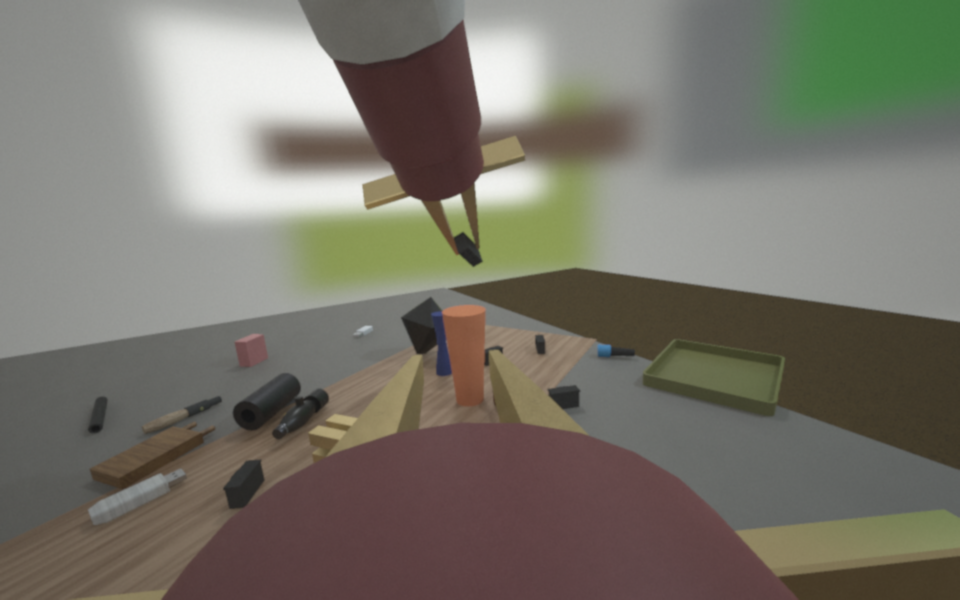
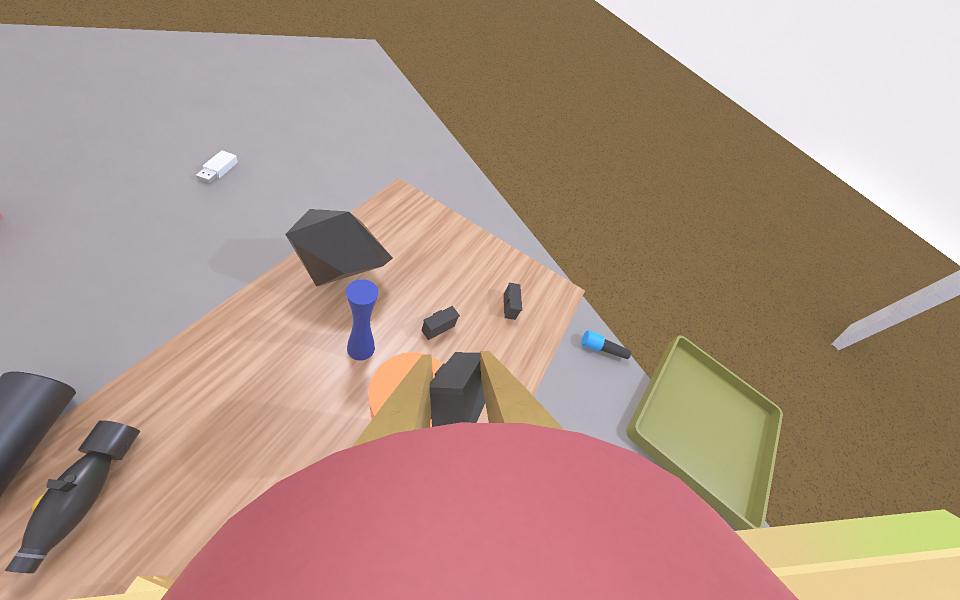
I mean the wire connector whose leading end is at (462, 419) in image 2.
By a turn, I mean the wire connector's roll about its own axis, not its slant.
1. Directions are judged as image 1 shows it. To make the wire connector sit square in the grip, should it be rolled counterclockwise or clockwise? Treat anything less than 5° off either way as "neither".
Clockwise
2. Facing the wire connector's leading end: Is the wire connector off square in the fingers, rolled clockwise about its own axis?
No
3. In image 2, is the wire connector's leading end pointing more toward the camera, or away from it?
Away
